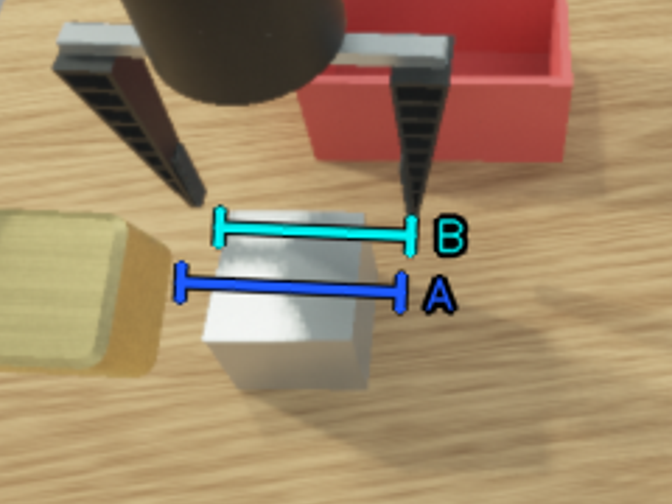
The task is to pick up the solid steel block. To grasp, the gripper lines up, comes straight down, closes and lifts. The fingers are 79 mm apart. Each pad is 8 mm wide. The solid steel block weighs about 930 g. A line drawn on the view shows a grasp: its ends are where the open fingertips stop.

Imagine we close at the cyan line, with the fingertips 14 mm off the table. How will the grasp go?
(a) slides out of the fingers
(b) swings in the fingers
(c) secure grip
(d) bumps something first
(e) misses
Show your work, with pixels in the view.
Open fingertips: (219, 227) and (410, 235)
Way in: clear.
Between the pads: nothing. They close 6 mm to the side of it.
Answer: e
